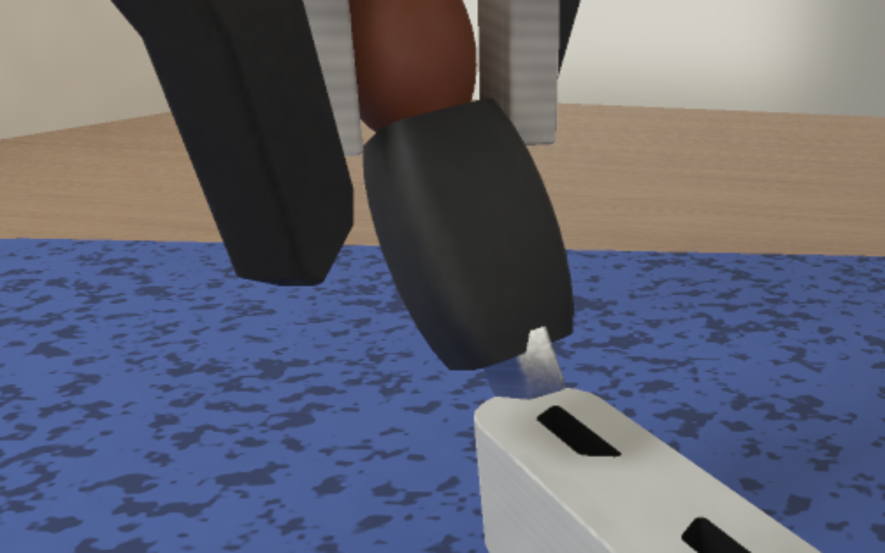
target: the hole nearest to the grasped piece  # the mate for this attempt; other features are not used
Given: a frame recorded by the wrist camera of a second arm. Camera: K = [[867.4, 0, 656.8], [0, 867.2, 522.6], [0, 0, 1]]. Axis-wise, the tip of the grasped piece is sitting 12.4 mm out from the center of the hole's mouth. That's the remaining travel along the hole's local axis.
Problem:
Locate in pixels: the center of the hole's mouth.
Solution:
(572, 432)

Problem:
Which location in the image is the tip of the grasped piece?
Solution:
(525, 392)

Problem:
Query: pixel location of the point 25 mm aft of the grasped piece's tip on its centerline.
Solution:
(471, 246)

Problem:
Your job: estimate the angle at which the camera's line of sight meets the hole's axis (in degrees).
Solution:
65 degrees

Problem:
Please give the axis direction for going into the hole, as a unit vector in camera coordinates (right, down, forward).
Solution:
[-0.02, 0.86, 0.51]

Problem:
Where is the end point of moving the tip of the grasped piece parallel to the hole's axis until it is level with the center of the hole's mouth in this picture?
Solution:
(528, 457)

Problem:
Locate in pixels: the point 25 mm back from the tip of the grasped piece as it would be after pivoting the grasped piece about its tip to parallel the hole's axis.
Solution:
(516, 243)

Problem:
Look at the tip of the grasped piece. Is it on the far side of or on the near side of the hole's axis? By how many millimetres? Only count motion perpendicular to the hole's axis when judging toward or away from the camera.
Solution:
Near side, 10.0 mm

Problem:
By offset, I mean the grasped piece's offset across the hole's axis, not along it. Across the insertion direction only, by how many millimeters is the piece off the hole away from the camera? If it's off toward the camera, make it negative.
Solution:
-10.0 mm

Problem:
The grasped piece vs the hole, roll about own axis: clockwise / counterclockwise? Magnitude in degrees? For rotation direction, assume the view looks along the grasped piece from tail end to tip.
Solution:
0 degrees

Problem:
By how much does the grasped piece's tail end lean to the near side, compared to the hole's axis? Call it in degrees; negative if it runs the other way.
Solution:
-13

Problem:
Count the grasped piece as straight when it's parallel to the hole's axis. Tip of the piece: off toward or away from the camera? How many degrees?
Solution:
Toward, 13°

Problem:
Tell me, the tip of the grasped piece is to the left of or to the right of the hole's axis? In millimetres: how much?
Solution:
Left, 8.3 mm

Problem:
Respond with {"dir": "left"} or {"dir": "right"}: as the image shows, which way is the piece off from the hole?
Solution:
{"dir": "left"}
